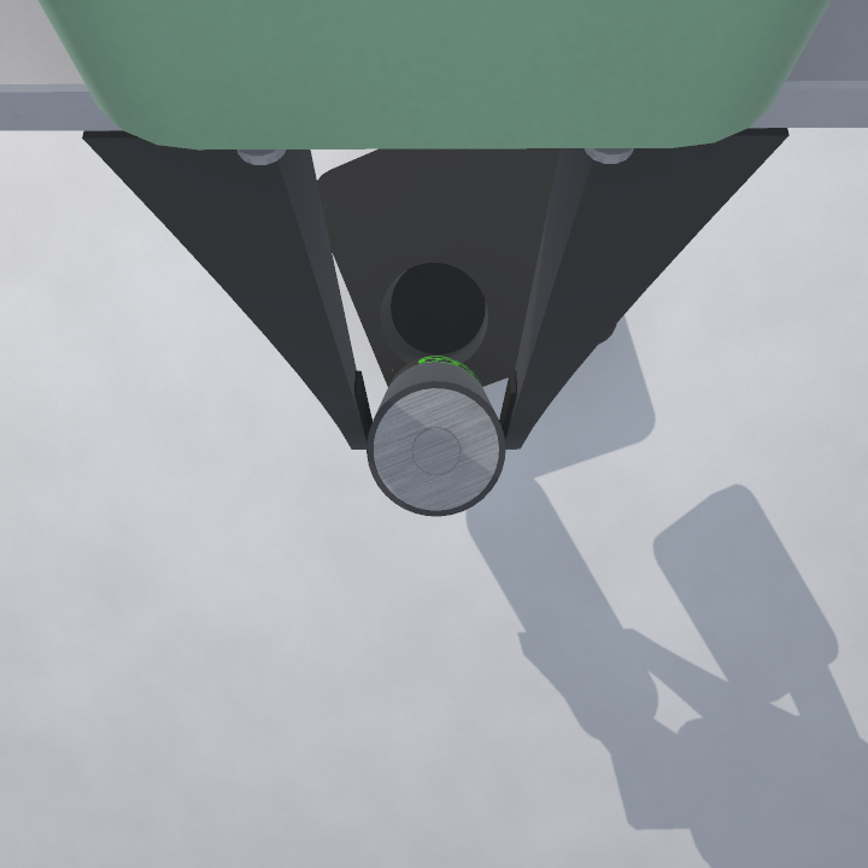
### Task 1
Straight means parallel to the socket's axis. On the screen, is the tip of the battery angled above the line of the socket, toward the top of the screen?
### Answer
No

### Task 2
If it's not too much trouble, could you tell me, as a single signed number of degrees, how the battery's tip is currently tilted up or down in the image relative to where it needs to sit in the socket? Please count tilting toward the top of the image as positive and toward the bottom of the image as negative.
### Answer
-5°

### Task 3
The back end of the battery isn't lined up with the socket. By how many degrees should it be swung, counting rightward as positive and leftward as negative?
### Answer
-3°

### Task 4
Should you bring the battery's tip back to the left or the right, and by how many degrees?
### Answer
The right, 3°

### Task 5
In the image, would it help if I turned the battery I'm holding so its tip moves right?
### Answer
Yes

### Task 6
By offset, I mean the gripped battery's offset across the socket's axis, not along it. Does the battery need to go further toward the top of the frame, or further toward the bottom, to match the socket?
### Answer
Further toward the top

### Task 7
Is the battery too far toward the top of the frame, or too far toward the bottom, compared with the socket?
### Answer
Too far toward the bottom

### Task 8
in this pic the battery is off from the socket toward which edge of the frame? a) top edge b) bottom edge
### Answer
b

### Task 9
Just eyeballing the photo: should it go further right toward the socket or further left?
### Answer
It should go further left.
